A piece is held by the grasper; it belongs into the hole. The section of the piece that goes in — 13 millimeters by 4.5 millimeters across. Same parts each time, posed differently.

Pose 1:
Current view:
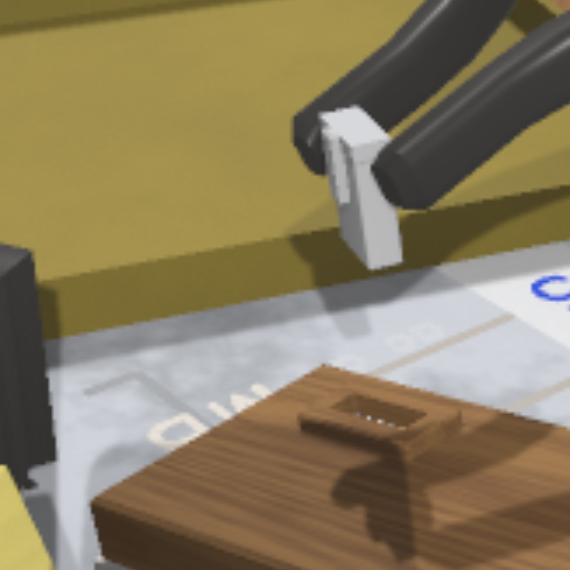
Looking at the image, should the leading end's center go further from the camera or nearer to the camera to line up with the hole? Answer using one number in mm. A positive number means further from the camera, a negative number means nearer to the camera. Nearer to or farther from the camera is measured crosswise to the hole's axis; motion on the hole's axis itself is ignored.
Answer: -0.2
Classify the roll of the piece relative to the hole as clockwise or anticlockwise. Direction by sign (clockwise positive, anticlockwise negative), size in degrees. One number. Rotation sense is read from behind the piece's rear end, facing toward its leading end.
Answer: 32
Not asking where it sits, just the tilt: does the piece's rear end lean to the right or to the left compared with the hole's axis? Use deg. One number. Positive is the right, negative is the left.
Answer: 0
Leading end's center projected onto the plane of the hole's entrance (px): [394, 407]
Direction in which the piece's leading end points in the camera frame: [0.12, 0.83, 0.54]

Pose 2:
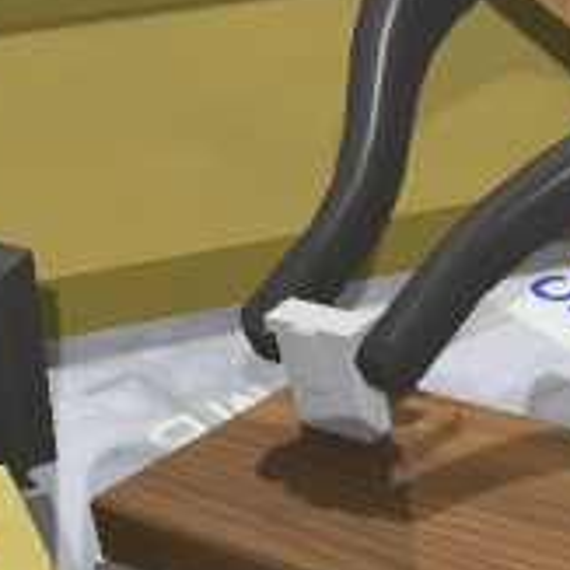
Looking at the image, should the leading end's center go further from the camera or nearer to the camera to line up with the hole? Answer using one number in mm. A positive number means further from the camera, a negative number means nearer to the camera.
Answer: 3.7
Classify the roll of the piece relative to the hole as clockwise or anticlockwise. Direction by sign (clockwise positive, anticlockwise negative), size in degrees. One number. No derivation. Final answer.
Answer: 0
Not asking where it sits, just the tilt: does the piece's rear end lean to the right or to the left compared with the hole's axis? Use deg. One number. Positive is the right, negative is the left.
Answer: -4
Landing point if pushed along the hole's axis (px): [346, 428]
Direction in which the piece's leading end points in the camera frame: [0.18, 0.78, 0.60]

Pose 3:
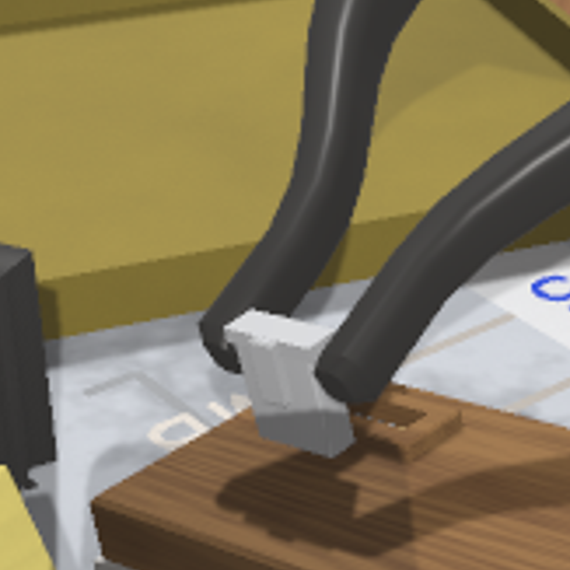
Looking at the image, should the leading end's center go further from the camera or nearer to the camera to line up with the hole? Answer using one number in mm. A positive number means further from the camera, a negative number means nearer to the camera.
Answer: 9.0
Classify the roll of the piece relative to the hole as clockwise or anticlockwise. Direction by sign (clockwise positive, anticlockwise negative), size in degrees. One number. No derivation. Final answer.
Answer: 0
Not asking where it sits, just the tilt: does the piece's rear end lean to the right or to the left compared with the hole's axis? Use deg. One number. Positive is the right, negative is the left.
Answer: -4
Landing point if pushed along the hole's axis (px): [309, 452]
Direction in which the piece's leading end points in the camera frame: [0.18, 0.79, 0.59]

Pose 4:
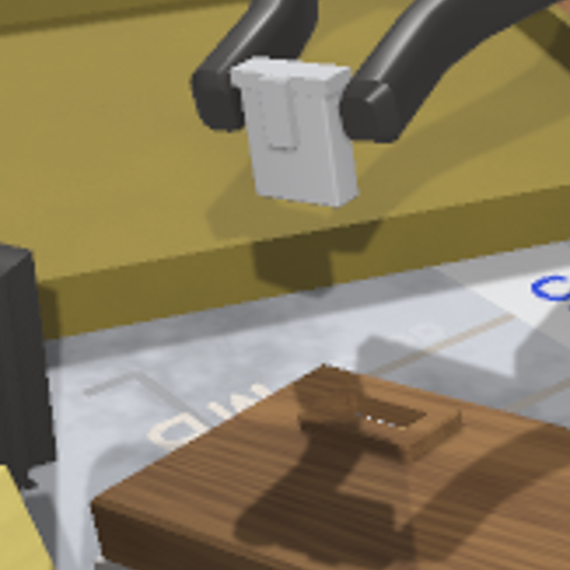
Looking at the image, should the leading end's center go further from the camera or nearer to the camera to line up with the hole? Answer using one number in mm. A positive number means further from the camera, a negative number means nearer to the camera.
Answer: -2.8
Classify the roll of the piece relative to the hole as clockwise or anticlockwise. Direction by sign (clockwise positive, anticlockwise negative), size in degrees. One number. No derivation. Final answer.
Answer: -6
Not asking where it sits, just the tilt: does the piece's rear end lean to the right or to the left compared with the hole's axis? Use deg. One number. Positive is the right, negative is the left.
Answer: 1
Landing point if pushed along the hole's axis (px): [340, 407]
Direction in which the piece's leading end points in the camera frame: [0.10, 0.83, 0.55]
